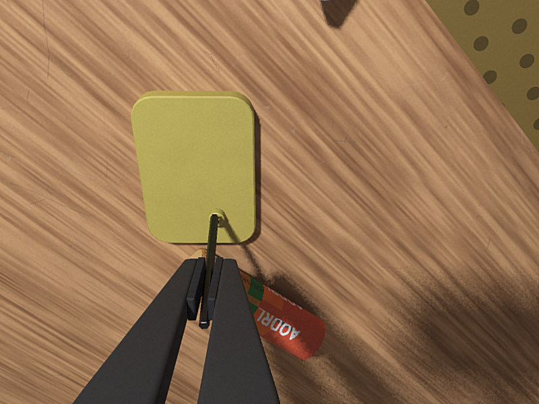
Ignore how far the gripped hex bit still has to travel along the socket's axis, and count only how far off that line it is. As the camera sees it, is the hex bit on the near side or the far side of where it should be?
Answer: the near side

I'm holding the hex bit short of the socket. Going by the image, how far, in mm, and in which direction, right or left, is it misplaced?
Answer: 0.9 mm, left

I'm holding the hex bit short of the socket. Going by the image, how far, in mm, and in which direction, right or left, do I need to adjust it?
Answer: 0.9 mm, right

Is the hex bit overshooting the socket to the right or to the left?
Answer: left

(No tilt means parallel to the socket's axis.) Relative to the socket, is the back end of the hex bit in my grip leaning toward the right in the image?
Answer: Yes

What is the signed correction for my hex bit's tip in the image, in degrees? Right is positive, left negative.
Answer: 2.6°

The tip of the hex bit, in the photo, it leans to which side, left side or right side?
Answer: left
